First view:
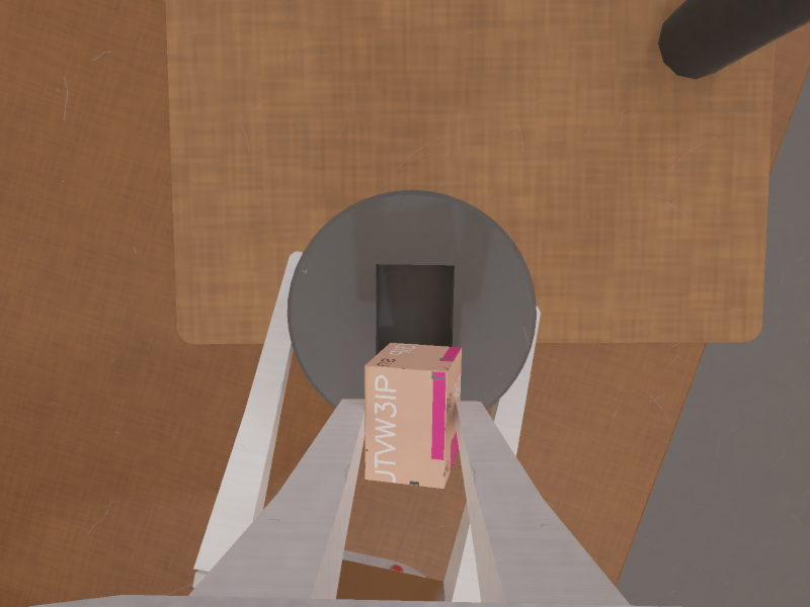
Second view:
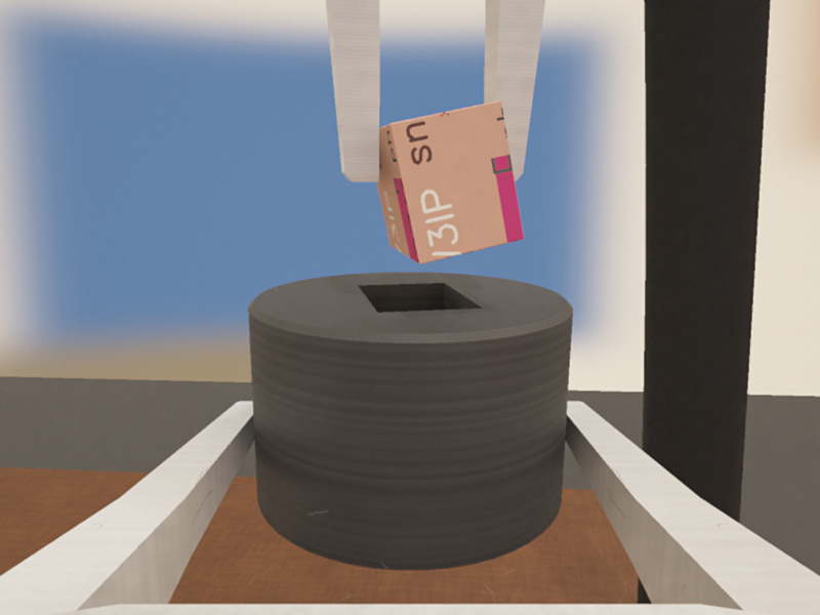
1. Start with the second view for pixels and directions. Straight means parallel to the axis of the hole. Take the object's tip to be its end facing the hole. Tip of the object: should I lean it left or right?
Left.
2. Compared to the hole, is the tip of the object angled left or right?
Right.
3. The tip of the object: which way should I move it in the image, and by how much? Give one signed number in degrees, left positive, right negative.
12.0°
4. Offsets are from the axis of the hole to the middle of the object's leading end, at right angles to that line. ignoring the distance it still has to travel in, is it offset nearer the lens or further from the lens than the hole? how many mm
nearer the lens, 15.5 mm
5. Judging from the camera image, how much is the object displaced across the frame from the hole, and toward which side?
6.7 mm toward the right
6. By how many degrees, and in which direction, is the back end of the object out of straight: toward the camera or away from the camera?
2.7°, toward the camera
